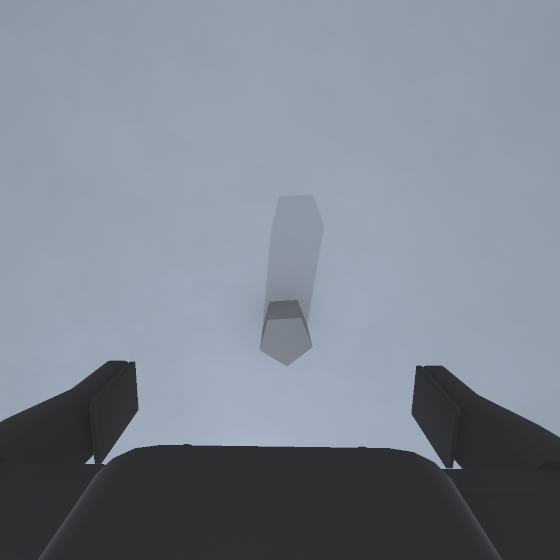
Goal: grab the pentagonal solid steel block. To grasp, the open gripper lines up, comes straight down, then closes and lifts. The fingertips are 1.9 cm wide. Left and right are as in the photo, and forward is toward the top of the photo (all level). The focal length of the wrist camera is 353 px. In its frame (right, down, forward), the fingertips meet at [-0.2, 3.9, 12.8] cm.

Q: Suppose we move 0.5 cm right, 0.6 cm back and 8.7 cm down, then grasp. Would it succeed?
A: No.

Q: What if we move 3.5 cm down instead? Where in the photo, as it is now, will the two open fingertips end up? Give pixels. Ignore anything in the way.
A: [167, 348] and [385, 351]

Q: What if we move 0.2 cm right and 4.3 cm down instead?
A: [176, 341] and [384, 344]

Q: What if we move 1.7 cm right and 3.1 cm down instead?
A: [203, 350] and [425, 354]

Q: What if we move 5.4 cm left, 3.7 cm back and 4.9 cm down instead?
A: [75, 405] and [268, 408]

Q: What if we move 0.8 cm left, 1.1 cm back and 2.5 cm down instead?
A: [142, 379] and [371, 383]

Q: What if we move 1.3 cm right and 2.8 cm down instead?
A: [191, 353] and [418, 357]

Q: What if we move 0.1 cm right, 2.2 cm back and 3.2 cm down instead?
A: [169, 395] and [385, 398]

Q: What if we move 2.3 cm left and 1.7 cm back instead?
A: [79, 427] and [348, 431]
